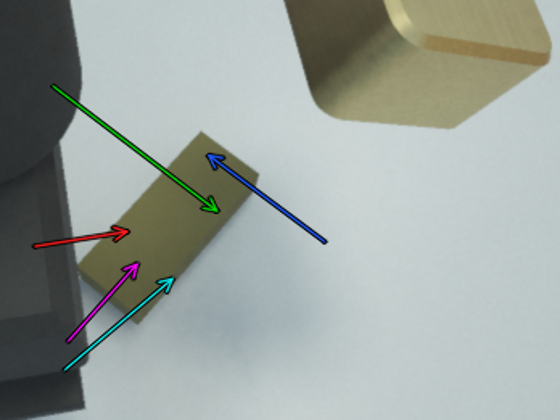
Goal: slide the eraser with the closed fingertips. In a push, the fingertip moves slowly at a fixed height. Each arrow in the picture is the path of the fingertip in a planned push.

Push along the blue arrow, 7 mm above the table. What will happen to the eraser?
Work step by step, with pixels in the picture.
The push goes from [324, 241] to [208, 155].
In the picture, it goes mostly left.
The center of mass is at [170, 225].
The push's line passes above the center of mass.
Pushing left, above the center of mass, turns it counterclockwise.
Answer: It slides, and turns counterclockwise by about 40° (seen from above).
